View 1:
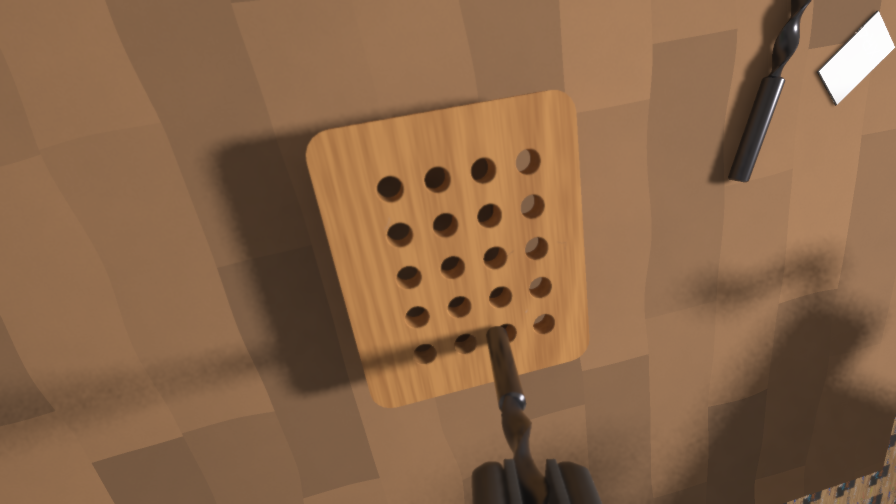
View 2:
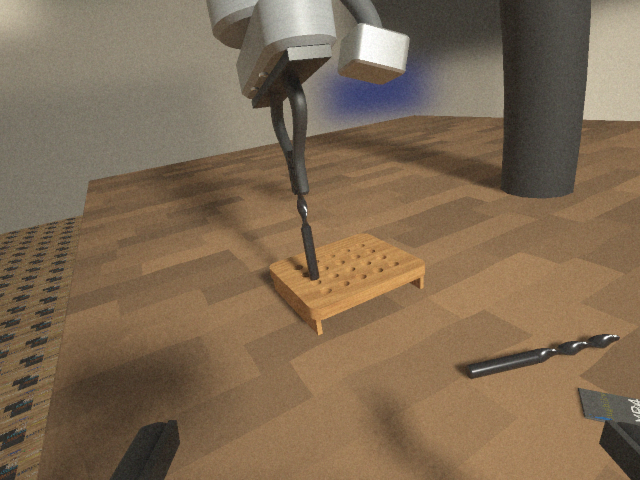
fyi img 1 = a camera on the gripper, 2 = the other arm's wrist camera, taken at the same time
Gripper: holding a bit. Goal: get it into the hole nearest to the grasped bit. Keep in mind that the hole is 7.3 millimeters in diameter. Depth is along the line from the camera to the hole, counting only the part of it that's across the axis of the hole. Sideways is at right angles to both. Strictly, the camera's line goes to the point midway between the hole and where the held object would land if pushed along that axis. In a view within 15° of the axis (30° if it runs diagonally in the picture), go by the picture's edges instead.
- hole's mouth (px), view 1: [505, 334]
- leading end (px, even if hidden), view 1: [496, 334]
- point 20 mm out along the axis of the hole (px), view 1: [528, 369]
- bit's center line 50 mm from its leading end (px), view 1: [522, 451]
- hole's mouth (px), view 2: [315, 282]
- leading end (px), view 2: [314, 278]
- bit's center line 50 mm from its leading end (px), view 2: [301, 204]
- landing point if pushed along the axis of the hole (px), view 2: [314, 279]
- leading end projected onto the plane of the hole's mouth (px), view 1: [495, 333]
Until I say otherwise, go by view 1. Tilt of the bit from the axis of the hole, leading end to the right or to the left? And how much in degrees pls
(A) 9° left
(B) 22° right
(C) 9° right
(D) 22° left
C
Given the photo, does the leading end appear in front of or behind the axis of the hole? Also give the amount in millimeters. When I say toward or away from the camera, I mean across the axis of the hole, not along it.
in front, 2.2 mm
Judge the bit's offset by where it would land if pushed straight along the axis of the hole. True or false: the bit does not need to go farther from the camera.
False
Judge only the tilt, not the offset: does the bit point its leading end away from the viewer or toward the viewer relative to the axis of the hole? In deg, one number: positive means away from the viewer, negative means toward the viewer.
7
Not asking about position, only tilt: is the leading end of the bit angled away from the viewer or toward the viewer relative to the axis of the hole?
away
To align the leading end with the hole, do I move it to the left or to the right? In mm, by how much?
right, 2.5 mm
